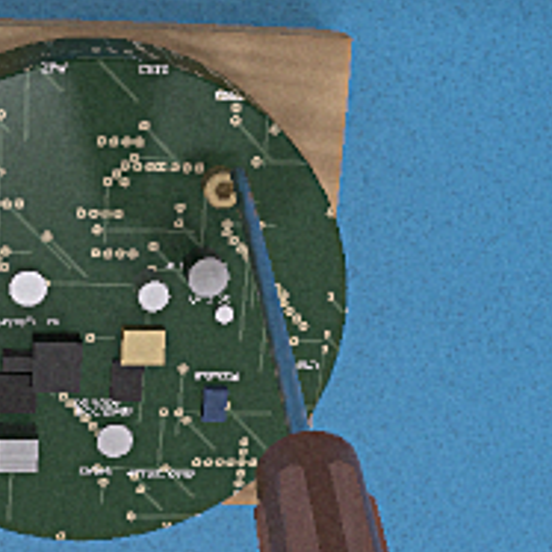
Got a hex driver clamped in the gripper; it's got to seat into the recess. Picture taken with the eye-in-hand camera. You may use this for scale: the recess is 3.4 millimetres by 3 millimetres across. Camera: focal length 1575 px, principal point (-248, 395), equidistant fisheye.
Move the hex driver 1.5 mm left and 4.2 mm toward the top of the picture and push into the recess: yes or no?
No. That move goes the wrong way. Swing the hex driver's tail end 4 degrees right and 10 degrees toward the top of the picture, pivoting on its tip. Shift the hex driver 1.5 mm left and 4.2 mm toward the bottom of the picture. Then slide it straight in.
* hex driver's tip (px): (237, 172)
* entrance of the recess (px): (224, 191)
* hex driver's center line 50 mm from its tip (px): (274, 322)
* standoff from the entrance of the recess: 2.7 mm
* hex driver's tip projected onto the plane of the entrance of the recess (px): (234, 168)
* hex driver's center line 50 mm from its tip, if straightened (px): (307, 272)
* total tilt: 10 degrees
